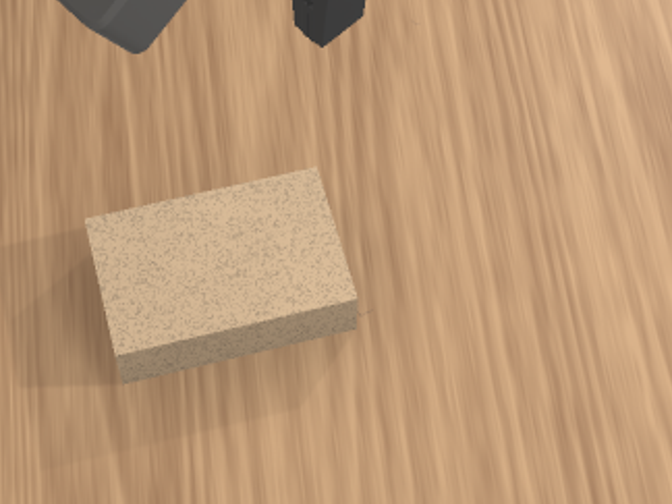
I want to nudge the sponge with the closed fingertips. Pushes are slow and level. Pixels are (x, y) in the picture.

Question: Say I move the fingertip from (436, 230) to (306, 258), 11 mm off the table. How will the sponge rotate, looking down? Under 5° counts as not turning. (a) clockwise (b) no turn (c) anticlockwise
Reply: b
